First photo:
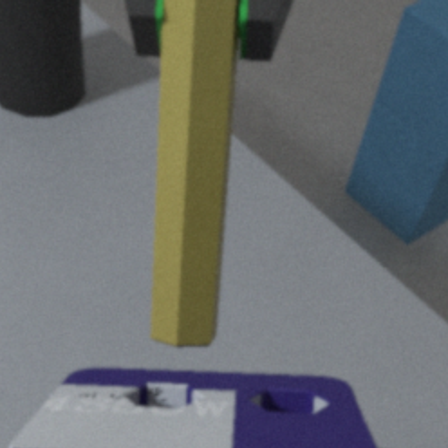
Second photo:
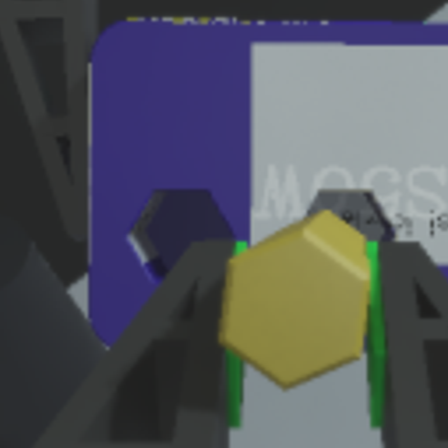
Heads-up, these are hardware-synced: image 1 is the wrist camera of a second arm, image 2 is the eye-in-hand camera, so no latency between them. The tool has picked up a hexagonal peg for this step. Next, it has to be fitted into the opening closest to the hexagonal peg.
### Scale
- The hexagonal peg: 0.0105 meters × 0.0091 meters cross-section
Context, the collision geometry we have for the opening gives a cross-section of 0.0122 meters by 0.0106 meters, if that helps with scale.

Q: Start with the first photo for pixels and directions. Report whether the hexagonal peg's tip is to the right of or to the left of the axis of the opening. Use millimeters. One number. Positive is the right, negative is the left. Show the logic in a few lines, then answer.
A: Tip at (183, 339), opening at (163, 395)
Gap along the axis ≈ 8.3 mm
Pushed straight in, it lands at (183, 392)
Its miss has a component of 20.0 px to the right
Scale that way ≈ 6.51 px/mm
Offset = 20.0 / 6.51 = 3.1 mm
Final answer: 3.1
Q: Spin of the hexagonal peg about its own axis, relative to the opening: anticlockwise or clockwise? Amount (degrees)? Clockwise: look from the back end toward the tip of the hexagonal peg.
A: Anticlockwise, 24°
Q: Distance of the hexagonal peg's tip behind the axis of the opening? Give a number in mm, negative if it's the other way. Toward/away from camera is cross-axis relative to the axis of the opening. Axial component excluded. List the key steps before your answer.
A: Tip at (183, 339), opening at (163, 395)
Gap along the axis ≈ 8.3 mm
Pushed straight in, it lands at (183, 392)
Its miss has a component of 3.1 px away from the viewer
Scale that way ≈ 2.07 px/mm
Offset = 3.1 / 2.07 = 1.5 mm
Final answer: 1.5
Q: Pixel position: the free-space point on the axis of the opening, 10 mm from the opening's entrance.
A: (163, 330)
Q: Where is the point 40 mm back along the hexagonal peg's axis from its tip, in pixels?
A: (201, 37)
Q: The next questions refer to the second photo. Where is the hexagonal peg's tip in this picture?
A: (321, 255)
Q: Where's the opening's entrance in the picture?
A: (344, 236)
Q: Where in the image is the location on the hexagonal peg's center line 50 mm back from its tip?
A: (303, 291)
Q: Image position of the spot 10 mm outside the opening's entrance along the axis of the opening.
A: (348, 240)
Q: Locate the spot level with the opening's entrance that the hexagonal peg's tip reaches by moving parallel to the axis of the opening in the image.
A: (319, 251)
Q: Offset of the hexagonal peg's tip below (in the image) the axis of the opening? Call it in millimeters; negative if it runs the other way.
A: 1.8
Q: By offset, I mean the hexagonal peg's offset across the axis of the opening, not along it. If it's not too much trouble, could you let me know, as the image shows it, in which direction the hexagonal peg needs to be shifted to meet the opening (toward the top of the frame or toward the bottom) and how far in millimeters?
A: Toward the top of the frame, 1.8 mm
